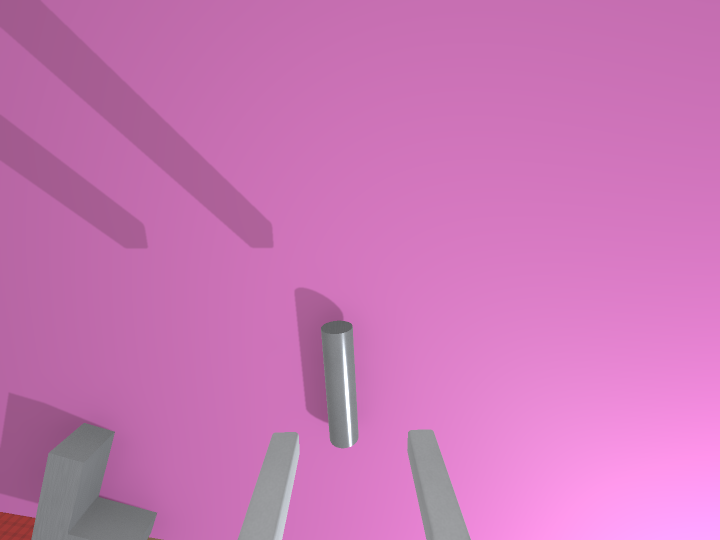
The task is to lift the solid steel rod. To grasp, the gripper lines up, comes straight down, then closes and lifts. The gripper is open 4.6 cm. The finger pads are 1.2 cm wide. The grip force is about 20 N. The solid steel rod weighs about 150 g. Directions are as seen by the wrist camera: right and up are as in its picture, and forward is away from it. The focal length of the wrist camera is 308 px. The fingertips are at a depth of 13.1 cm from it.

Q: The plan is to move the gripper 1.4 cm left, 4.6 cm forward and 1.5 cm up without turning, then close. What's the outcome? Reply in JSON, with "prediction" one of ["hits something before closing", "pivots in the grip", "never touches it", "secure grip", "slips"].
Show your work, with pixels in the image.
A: Open fingertips: (290, 371) and (370, 370)
Their height above the table: 1.5 cm
Way in: clear.
The fingers overlap it by 0.3 cm from their tips.
They meet a corner or a slope.
That's too steep for friction to hold.
Answer: {"prediction": "slips"}

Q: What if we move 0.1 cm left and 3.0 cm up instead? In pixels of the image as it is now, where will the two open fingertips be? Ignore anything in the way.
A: (297, 372) and (405, 370)

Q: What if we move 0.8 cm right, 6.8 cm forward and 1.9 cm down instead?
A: (332, 412) and (404, 411)

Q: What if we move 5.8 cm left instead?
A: (163, 442) and (272, 440)

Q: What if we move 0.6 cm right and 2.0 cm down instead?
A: (313, 489) and (421, 486)

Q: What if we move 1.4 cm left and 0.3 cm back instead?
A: (263, 446) and (373, 444)

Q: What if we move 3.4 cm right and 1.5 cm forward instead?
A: (377, 425) and (474, 423)

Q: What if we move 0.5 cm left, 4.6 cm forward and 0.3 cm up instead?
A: (306, 392) and (386, 391)
